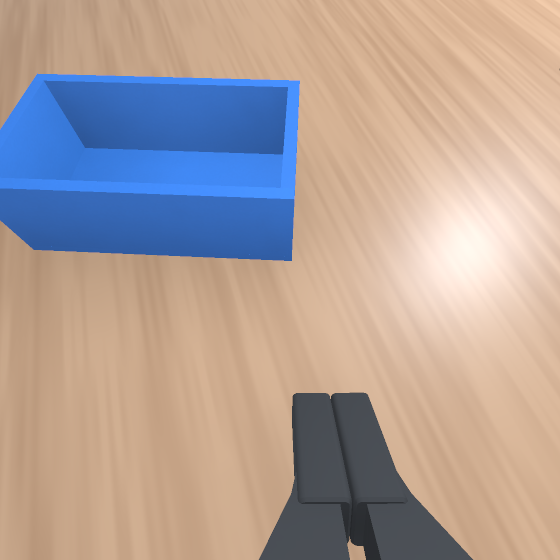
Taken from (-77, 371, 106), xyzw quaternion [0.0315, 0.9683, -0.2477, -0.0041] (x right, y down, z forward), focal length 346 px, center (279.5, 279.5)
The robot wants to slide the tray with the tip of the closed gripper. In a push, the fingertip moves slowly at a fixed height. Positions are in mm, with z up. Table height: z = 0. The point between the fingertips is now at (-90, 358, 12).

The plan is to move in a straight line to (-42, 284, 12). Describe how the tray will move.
It slides along with almost no turn.

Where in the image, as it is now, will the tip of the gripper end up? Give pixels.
(168, 198)
